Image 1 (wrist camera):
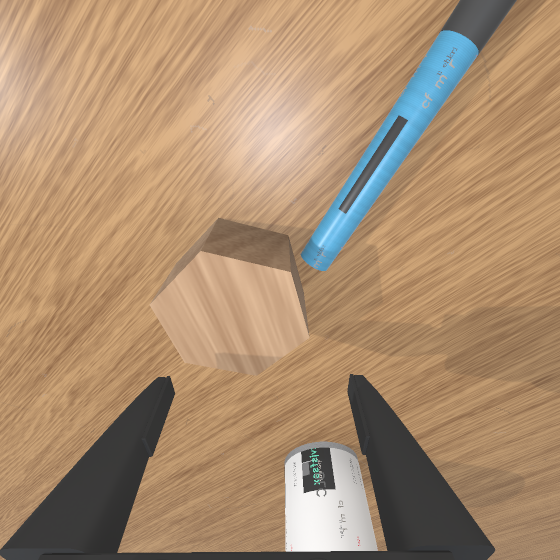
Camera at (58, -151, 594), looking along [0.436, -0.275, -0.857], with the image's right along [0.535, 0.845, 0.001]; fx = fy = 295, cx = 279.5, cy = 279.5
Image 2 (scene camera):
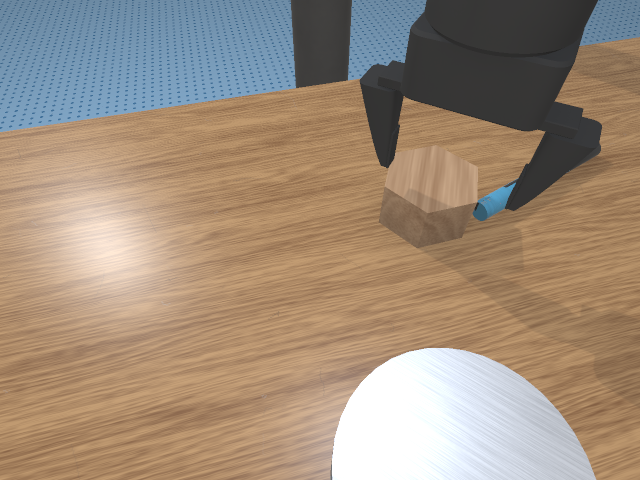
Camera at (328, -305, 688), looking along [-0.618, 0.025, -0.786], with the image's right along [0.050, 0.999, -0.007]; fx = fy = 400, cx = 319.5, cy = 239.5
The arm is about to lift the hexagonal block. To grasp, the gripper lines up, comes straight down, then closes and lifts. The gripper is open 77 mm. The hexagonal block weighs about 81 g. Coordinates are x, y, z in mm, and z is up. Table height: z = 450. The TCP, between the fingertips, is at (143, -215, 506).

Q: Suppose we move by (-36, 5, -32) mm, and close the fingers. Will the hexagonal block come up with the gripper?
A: Yes

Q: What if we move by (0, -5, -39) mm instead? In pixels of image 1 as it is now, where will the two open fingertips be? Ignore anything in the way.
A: (188, 330) and (326, 328)

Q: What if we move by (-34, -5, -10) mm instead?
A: (115, 323) and (297, 321)

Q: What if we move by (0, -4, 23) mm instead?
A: (145, 439) and (351, 437)

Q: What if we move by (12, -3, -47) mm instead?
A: (208, 333) and (337, 332)

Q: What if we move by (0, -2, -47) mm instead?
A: (195, 319) and (329, 317)

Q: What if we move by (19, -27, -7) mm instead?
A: (163, 413) and (314, 411)

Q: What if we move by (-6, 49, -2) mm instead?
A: (257, 326) and (456, 324)

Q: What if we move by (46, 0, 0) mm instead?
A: (236, 436) and (388, 434)
